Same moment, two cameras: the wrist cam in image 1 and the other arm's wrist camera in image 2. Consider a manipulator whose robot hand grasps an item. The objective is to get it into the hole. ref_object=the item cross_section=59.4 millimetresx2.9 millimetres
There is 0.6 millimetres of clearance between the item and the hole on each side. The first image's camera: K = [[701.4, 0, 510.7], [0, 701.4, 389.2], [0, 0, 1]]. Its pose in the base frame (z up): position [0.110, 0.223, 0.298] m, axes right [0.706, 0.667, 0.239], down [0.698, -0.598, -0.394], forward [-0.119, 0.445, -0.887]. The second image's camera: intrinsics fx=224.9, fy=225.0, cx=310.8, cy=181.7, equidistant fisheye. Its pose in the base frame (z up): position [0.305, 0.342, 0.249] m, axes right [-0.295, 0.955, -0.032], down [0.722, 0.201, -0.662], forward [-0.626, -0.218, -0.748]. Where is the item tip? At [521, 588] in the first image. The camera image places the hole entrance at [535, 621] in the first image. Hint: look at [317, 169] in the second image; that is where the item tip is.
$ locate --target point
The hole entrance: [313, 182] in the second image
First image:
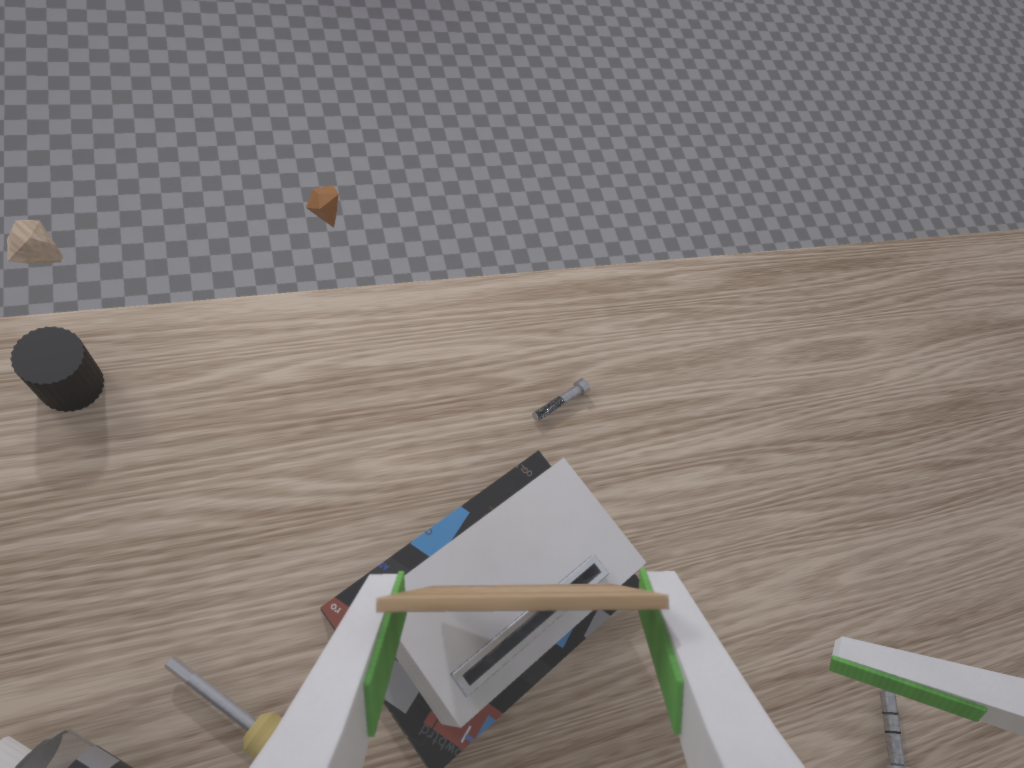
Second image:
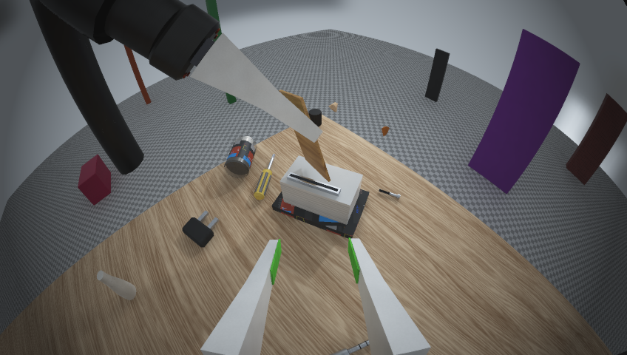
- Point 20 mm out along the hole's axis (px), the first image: [552, 614]
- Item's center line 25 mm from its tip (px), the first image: [522, 591]
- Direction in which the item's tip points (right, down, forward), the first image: [0.01, 0.24, 0.97]
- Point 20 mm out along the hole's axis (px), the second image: [312, 170]
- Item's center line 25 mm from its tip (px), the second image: [310, 151]
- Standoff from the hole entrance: 10.0 mm
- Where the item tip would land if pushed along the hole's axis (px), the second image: [317, 175]
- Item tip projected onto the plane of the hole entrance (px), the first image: [514, 593]
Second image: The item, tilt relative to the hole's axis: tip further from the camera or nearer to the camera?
Nearer
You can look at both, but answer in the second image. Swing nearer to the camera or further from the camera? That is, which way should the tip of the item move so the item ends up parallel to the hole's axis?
Further
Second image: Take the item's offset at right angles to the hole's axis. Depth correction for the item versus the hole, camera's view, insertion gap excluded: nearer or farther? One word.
nearer
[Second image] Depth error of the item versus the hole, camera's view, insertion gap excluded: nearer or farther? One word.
farther
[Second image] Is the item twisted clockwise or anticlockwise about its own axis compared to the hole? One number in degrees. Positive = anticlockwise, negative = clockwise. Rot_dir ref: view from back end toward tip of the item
-37
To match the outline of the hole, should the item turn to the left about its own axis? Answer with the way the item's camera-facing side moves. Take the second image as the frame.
No
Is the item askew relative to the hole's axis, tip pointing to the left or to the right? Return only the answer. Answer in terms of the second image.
Right
